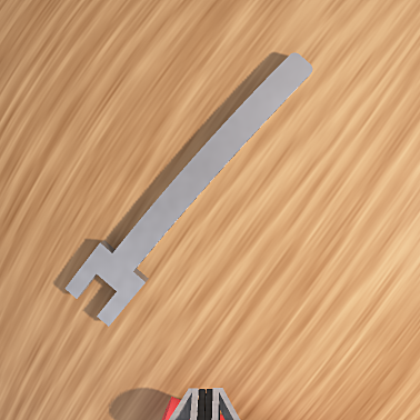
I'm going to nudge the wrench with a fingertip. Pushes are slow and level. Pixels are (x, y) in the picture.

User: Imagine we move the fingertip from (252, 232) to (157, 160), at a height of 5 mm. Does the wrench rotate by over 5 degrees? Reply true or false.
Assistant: true
